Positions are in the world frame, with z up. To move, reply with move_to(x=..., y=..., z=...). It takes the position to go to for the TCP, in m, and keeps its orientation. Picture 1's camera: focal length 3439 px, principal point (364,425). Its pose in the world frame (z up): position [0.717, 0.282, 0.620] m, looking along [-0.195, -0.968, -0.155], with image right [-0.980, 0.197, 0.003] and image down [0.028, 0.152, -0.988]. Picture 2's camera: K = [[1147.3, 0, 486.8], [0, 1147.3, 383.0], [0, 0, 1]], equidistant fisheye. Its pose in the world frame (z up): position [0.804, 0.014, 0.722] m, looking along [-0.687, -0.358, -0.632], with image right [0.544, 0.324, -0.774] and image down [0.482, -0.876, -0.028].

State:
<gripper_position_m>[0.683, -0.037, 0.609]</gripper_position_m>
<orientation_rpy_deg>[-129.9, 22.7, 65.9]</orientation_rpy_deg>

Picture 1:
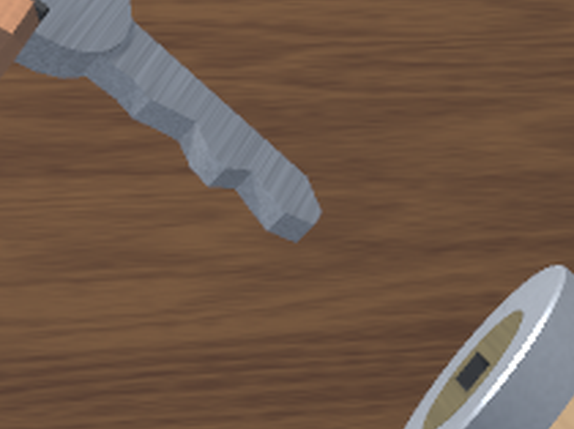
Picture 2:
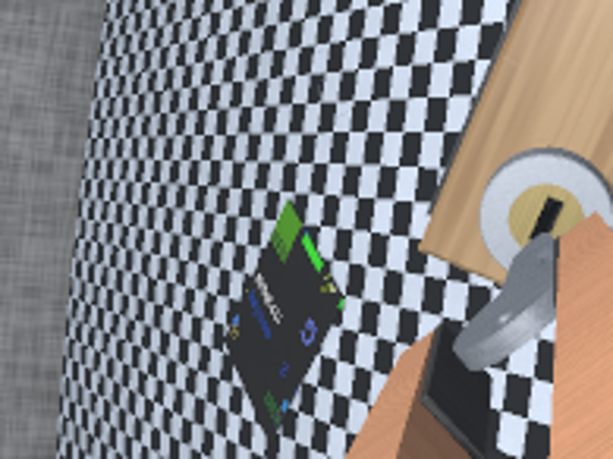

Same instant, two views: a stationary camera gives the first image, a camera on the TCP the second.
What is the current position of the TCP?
[0.683, -0.037, 0.609]
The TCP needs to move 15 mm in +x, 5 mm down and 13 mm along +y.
move_to(x=0.698, y=-0.024, z=0.604)
